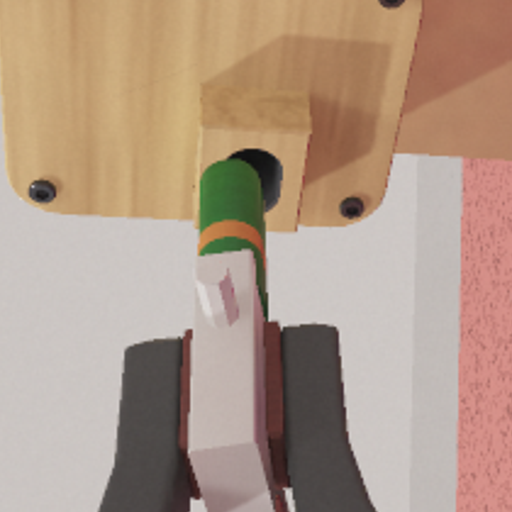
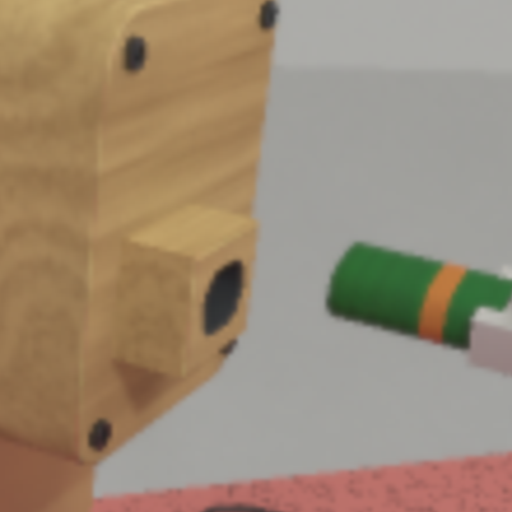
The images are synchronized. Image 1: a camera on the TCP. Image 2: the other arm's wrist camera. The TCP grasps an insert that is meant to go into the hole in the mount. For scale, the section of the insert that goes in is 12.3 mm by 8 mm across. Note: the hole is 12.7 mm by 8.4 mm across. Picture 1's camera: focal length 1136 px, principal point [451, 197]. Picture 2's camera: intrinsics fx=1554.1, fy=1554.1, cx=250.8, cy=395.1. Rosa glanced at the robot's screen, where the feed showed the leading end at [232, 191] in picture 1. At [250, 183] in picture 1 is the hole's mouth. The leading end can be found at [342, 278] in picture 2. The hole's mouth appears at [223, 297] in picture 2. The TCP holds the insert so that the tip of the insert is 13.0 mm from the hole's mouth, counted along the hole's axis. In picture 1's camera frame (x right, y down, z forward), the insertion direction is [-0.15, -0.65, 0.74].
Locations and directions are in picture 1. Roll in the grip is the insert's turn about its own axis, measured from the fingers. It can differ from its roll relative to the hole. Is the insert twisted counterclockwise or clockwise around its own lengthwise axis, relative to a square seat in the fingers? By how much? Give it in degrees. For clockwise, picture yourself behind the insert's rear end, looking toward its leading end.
counterclockwise, 3°
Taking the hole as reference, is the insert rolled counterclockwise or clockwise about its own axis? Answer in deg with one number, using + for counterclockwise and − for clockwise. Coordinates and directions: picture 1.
14
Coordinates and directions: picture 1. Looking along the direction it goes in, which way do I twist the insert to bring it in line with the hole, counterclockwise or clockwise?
Twist it 14° clockwise.
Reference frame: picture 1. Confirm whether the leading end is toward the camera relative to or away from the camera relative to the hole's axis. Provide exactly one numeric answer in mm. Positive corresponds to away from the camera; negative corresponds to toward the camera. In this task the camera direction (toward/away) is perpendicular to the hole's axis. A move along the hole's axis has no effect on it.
-9
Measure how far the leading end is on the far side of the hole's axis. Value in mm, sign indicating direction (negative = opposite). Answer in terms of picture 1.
-9
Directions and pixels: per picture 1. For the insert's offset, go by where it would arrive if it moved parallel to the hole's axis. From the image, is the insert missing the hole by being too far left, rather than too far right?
Yes
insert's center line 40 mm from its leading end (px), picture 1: [233, 422]
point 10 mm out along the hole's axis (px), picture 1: [251, 227]
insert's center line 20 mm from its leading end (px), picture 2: [488, 314]
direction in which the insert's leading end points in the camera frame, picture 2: [-0.91, -0.26, 0.31]
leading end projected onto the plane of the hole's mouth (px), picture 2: [253, 255]
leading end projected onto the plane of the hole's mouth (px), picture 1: [232, 134]
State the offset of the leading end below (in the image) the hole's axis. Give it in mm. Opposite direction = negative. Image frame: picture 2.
-6
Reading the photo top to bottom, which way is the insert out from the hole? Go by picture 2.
Toward the top
